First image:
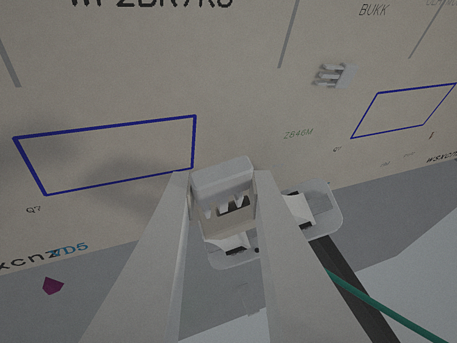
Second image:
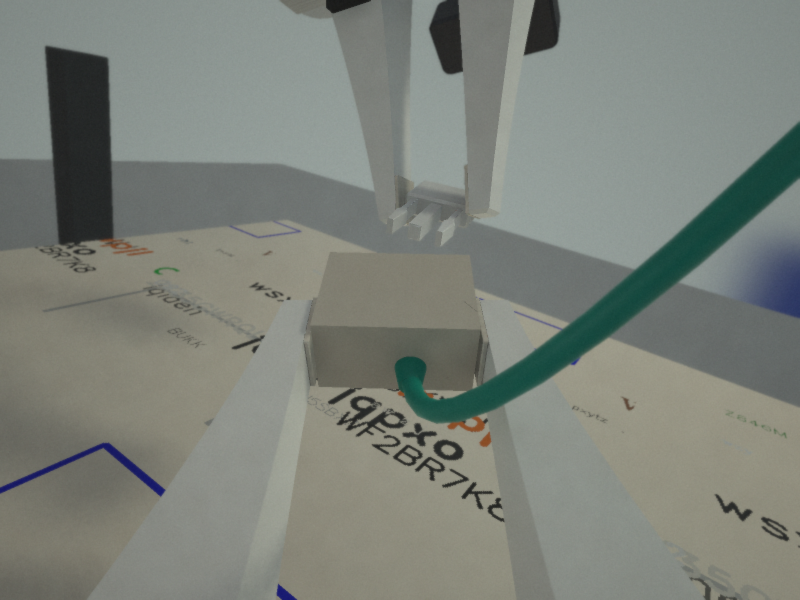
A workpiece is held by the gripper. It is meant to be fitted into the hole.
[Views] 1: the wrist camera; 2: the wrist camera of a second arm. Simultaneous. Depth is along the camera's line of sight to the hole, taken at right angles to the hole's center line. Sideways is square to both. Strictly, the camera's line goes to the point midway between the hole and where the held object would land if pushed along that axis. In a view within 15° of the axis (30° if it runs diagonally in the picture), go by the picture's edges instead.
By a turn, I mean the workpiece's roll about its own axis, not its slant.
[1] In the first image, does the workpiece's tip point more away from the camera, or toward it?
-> away

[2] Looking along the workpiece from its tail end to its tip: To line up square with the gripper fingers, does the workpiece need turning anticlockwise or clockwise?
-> clockwise

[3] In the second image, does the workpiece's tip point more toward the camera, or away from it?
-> toward
